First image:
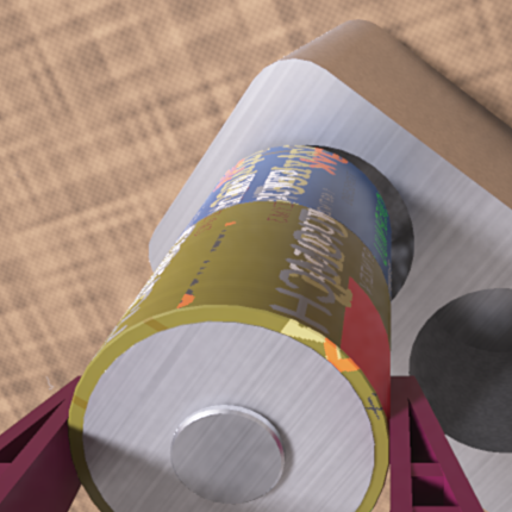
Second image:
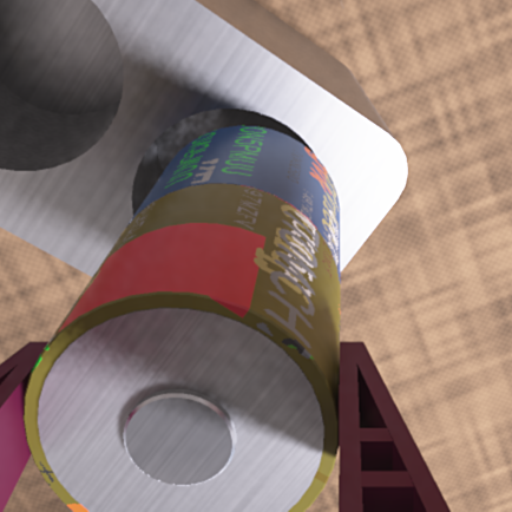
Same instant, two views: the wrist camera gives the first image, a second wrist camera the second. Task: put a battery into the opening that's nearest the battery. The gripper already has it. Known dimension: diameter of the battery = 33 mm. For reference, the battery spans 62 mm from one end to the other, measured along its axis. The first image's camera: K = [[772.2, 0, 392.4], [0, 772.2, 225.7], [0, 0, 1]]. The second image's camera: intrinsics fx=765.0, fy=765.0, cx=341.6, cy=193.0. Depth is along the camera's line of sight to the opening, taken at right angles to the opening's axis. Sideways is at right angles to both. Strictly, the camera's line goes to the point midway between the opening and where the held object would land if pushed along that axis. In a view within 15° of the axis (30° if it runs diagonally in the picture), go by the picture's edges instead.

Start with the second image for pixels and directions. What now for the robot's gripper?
Swing the battery's rear end 7° to the right, pivoting on its tip. Move the battery 0.003 m to the left and 0.001 m nearer to the camera. Then push it straight in.
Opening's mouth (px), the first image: (317, 240)
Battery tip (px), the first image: (298, 235)
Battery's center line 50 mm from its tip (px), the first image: (248, 392)
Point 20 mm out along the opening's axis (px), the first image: (289, 287)
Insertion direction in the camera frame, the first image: [0.12, -0.35, 0.93]
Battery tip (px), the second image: (248, 214)
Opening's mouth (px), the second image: (231, 203)
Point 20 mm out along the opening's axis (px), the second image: (229, 249)
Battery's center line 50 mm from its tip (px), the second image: (199, 373)
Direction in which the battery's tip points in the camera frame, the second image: [0.00, -0.35, 0.94]
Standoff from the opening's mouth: 0.002 m
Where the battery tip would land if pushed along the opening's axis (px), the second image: (248, 210)
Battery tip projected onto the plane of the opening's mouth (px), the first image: (300, 231)
